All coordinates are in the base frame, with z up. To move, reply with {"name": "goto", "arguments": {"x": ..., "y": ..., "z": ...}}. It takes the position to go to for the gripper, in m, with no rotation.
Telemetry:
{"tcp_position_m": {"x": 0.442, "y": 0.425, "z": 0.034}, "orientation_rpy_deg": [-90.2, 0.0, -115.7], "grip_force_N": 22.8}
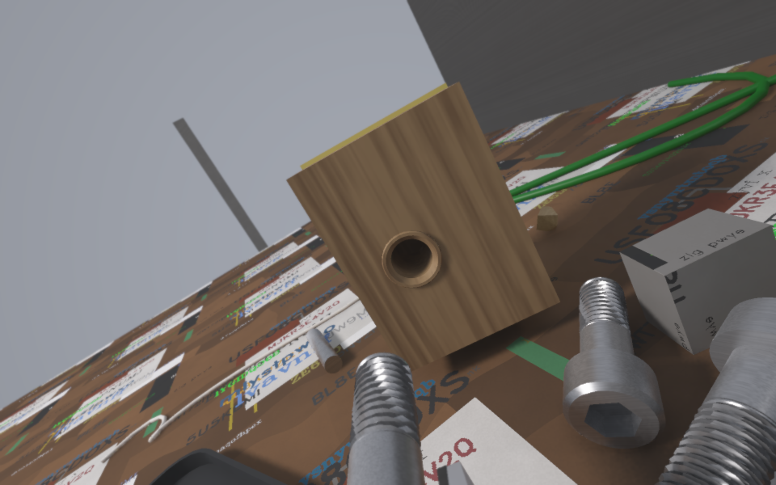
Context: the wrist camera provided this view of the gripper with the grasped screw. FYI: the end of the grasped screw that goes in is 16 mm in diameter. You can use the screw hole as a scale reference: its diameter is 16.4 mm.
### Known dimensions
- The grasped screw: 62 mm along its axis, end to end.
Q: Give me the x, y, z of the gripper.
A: {"x": 0.442, "y": 0.425, "z": 0.034}
